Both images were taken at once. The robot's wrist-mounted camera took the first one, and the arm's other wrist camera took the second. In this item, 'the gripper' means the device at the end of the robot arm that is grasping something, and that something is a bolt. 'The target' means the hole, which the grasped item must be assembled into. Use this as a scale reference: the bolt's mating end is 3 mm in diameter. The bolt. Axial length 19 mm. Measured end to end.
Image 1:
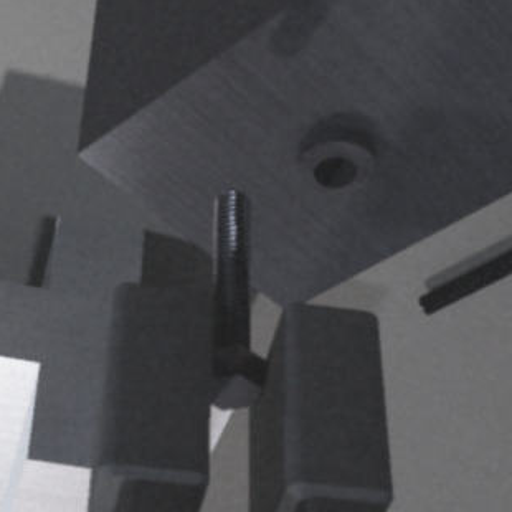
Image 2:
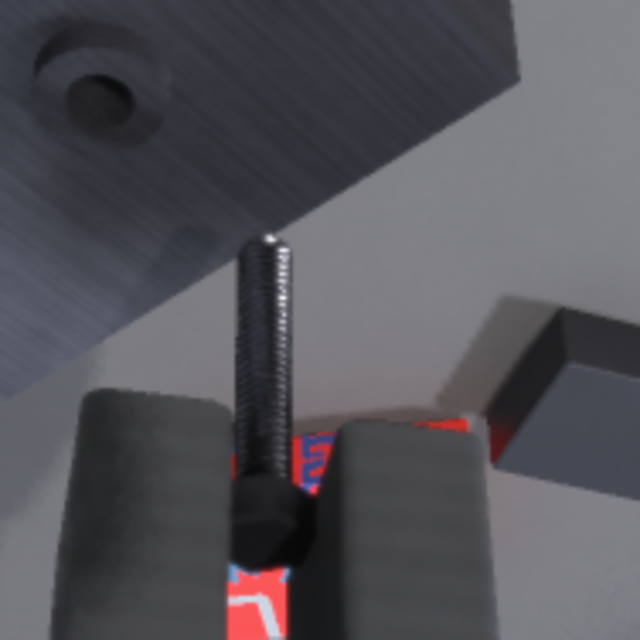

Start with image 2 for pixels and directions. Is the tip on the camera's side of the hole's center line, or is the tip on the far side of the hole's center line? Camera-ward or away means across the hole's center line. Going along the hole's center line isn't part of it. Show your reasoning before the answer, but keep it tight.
Image 2: tip at (264, 253), hole at (99, 101)
Image 1: tip at (232, 201), hole at (335, 172)
Let g be the gap along the axis, d the offset away from image 2's camera, and s the offset to the right in image 2
s ≈ 9.2 mm
In image 2 it looks 6.9 mm out along the axis: 0.66 g + 0.75 d - 0.05 s = 6.9
In image 1 it looks 1.6 mm out along the axis: 0.7 g - 0.7 d - 0.13 s = 1.6
Solving: g = 7.3 mm, d = 3.4 mm
Answer: far side
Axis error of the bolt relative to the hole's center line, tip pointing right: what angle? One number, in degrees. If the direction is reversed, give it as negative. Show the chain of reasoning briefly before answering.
Tip at (264, 253)
10 mm back along its center line: (263, 397)
If it were straight, that would be at (263, 397)
The difference has a component of 0.1 px right
At about 20.02 px/mm, that's 0.1 / 20.02 = 0.0 mm
Its back end leans asin(0.0 / 10) = 0° that way
Answer: 0
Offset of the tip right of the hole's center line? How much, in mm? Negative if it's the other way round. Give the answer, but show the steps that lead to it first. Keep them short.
Tip at (264, 253), hole at (99, 101)
Gap along the axis ≈ 7.4 mm
Pushed straight in, it lands at (265, 158)
Its miss has a component of 168.3 px right
Scale that way ≈ 18.23 px/mm
Offset = 168.3 / 18.23 = 9.2 mm
Answer: 9.2
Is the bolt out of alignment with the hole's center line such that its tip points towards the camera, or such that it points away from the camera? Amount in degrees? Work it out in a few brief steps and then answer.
If it were straight, the bolt would be seen about 46° from end-on
It's seen about 46° from end-on
Its back end leans 46 - 46 = 0°
Answer: 0°
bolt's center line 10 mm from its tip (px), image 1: (231, 295)
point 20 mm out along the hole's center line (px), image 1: (347, 355)
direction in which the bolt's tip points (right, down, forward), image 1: [0.01, -0.79, 0.62]
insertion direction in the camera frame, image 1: [0.01, -0.79, 0.62]
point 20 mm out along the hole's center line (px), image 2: (73, 384)
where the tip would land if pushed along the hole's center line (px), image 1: (233, 138)
